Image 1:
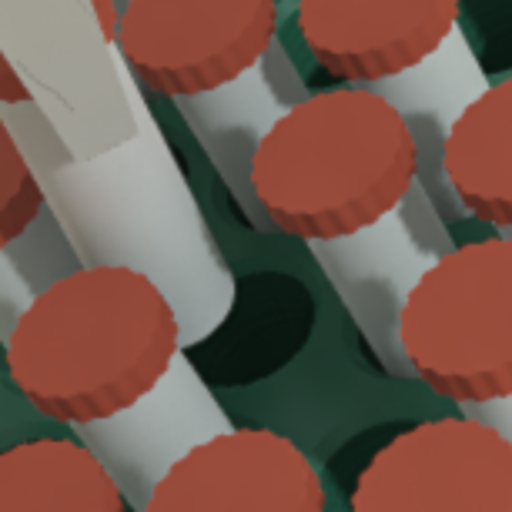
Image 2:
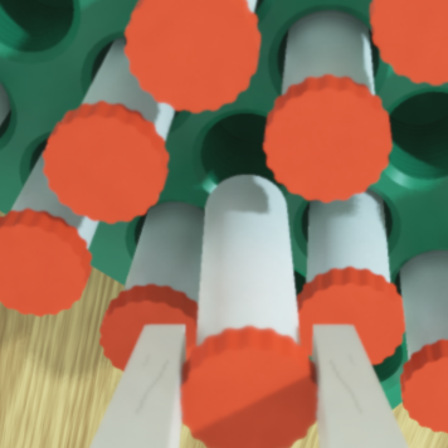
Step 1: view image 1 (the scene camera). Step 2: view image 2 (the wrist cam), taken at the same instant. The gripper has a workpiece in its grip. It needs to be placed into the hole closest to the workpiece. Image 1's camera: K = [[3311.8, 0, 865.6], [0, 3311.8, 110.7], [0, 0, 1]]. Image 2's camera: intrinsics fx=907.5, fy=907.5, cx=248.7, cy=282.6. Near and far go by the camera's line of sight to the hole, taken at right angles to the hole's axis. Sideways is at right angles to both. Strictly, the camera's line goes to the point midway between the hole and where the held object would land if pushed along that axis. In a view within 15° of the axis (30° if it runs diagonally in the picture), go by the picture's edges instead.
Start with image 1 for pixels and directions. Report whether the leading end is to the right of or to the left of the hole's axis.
left

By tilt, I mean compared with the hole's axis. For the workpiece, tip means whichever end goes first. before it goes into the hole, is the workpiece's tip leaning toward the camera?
no

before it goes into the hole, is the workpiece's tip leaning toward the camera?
no

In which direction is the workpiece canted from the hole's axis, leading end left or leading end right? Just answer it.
left

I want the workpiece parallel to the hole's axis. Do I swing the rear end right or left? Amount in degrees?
left, 4 degrees
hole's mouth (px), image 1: [242, 321]
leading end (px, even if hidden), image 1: [176, 304]
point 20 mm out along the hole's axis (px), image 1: [188, 239]
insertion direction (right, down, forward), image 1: [0.25, 0.64, 0.73]
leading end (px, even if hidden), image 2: [246, 210]
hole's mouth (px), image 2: [247, 160]
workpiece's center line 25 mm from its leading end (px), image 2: [247, 268]
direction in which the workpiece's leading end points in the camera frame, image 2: [-0.01, -0.53, 0.85]
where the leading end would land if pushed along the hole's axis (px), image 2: [249, 186]
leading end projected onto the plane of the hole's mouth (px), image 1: [205, 346]
